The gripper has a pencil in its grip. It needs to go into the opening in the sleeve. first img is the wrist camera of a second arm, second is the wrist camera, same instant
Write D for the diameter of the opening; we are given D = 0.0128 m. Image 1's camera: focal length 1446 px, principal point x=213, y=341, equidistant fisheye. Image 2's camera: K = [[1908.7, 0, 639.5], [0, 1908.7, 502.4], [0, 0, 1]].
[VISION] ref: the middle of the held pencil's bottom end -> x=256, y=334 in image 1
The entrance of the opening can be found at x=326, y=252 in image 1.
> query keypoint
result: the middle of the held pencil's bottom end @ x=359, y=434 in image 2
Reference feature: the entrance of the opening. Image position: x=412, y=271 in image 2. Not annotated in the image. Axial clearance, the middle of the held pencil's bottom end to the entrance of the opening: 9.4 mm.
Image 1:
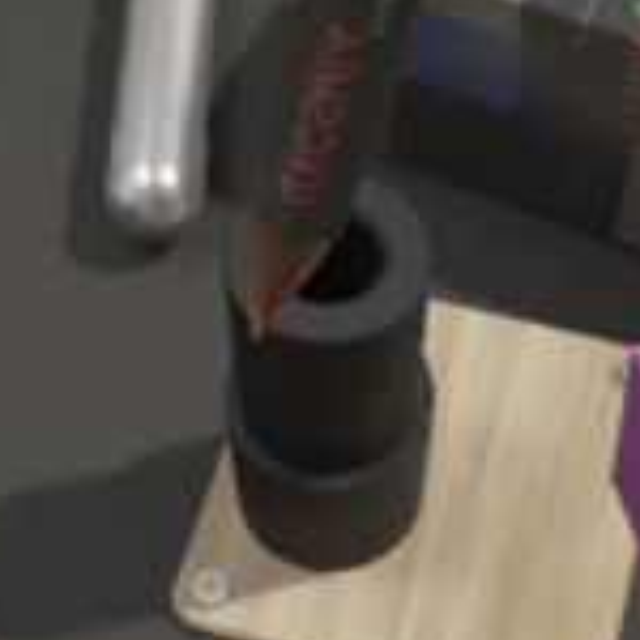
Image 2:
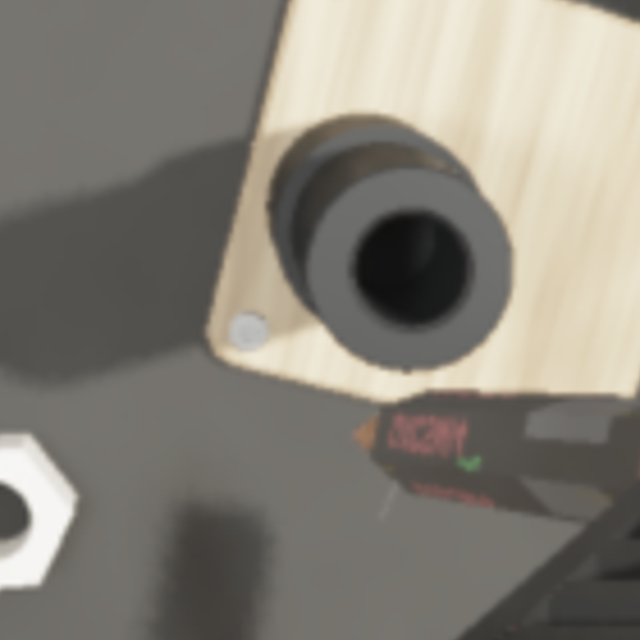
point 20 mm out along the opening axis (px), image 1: x=324, y=138
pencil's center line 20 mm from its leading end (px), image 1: x=302, y=190
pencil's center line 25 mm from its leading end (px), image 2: x=443, y=443
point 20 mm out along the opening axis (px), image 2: x=433, y=299
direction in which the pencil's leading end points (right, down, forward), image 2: [-0.46, -0.06, 0.89]
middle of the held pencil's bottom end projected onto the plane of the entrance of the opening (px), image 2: x=352, y=416
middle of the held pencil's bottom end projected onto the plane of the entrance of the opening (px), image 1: x=261, y=381
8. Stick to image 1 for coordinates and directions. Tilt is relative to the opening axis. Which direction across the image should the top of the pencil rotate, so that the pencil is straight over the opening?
Left
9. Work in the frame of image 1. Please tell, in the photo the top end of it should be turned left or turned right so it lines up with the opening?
left
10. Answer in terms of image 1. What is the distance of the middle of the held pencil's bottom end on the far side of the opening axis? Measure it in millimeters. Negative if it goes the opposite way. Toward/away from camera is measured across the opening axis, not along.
-16.2
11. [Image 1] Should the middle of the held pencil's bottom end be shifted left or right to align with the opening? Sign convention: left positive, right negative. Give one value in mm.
-7.9
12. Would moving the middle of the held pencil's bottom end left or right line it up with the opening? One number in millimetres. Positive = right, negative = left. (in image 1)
7.9
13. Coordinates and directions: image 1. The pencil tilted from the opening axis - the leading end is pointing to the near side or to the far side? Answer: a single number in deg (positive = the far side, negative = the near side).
-10
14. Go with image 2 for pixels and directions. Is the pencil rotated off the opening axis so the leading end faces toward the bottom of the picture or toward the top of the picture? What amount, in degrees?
10° down
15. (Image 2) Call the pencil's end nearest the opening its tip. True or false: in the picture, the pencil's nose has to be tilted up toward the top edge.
True
